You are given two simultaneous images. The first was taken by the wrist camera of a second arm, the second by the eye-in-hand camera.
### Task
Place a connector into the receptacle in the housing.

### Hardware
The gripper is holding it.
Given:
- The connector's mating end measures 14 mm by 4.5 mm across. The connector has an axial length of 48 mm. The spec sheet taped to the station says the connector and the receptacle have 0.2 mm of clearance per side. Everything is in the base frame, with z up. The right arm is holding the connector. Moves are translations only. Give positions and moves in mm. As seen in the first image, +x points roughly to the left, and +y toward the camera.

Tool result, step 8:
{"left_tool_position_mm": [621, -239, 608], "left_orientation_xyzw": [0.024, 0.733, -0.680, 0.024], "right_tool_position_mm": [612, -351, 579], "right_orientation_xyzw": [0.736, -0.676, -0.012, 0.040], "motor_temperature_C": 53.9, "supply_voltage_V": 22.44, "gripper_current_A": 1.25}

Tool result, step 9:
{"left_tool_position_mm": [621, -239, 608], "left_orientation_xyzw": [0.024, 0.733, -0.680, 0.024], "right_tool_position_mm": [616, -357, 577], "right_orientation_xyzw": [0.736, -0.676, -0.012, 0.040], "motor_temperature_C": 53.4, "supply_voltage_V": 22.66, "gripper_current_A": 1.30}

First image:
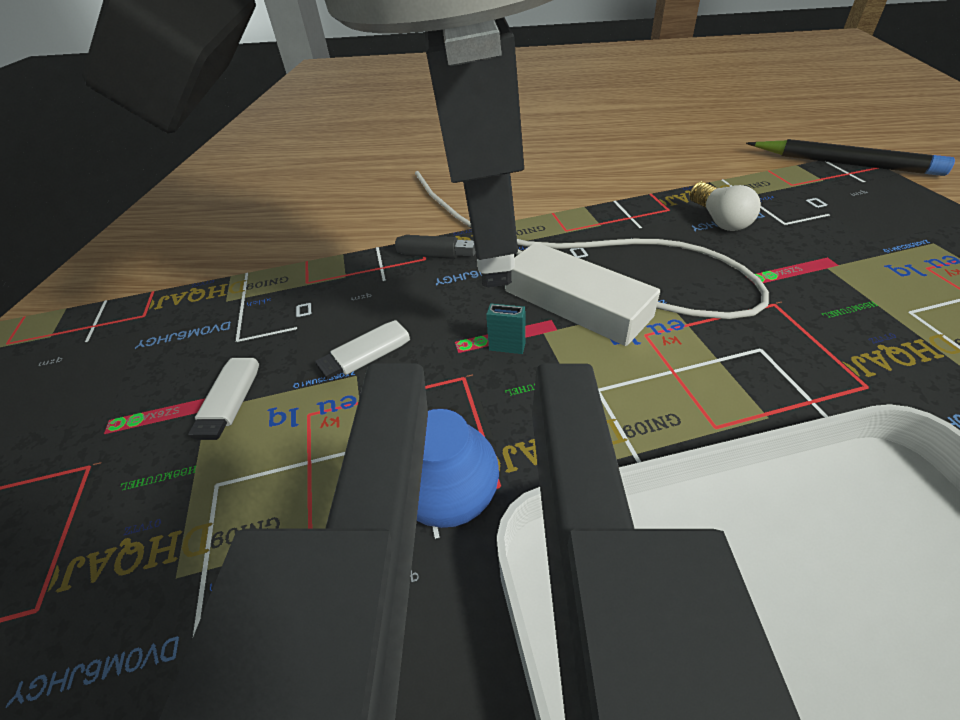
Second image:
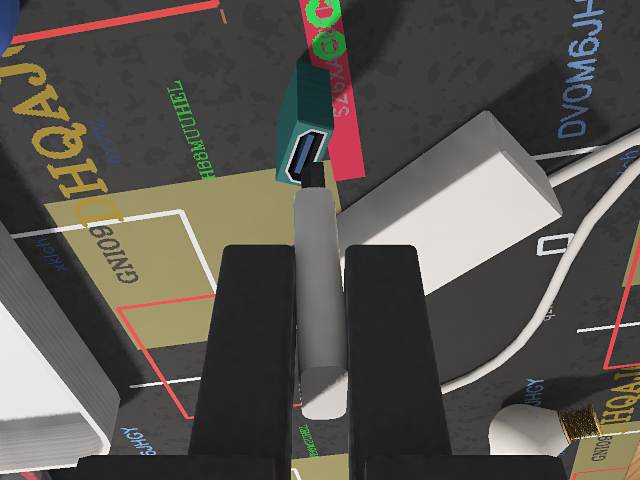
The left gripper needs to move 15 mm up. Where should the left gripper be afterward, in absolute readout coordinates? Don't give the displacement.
[621, -239, 623]
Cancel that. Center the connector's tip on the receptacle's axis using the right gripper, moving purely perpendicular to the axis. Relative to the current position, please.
[-4, 1, 0]
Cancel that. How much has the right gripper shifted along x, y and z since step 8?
[4, -6, -2]
